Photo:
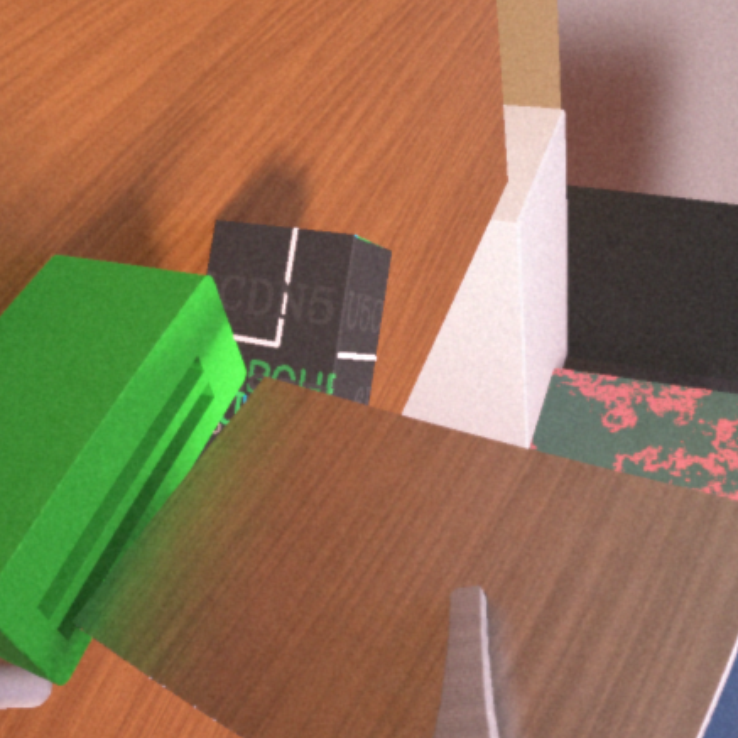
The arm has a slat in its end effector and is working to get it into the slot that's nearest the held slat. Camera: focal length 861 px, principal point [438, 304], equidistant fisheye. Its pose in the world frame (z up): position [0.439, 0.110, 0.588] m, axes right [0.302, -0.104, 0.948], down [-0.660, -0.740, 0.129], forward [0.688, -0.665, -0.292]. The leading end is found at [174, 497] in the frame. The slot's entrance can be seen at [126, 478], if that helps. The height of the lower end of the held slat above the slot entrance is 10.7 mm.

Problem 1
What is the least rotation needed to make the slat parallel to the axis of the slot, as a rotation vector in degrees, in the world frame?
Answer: [9, 13, 0]

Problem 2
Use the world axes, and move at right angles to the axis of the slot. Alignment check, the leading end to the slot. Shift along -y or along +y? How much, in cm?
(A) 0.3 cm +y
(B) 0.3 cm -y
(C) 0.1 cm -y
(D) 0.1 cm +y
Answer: D

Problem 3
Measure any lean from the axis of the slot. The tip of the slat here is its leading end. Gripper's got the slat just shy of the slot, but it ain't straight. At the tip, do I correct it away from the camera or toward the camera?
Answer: Toward

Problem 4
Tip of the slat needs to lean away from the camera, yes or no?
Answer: No

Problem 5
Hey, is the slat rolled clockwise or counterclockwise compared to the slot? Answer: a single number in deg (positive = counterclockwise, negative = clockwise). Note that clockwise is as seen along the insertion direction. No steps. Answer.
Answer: +4

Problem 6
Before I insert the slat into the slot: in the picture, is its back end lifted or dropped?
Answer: Dropped

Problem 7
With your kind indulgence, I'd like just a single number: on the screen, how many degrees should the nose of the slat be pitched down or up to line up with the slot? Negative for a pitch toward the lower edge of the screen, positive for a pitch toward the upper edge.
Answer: -7°

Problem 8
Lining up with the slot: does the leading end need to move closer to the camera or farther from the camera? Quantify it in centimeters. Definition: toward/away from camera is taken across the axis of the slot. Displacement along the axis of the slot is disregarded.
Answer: Closer, 0.1 cm

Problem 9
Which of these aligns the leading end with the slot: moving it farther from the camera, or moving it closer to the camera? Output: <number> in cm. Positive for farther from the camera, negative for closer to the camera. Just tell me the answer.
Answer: -0.1

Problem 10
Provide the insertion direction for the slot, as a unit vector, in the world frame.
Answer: [0.00, 0.00, -1.00]
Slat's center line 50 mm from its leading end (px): [402, 596]
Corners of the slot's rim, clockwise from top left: [197, 355], [204, 371], [48, 620], [36, 607]
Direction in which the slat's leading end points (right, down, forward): [-0.83, -0.15, 0.54]
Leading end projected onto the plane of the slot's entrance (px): [127, 483]
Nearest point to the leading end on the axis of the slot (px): [173, 492]
